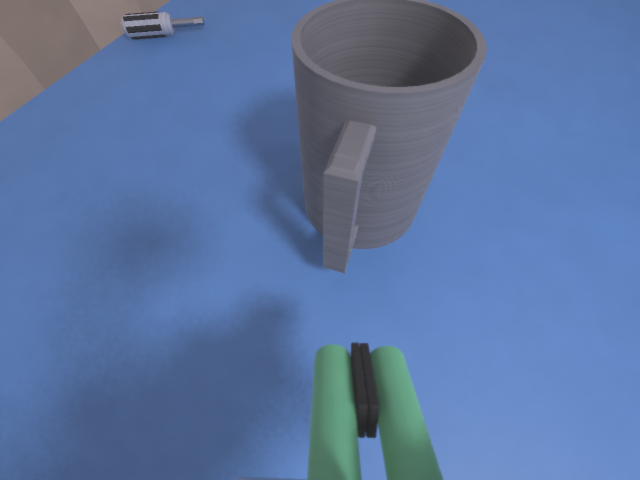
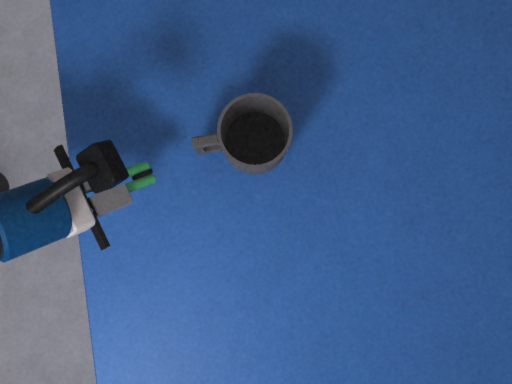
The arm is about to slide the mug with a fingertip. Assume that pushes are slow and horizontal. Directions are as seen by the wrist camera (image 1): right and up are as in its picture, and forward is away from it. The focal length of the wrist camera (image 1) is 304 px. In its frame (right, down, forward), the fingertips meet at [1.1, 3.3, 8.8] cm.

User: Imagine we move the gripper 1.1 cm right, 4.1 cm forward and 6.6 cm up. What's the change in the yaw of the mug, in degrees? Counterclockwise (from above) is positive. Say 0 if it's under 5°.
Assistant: 0
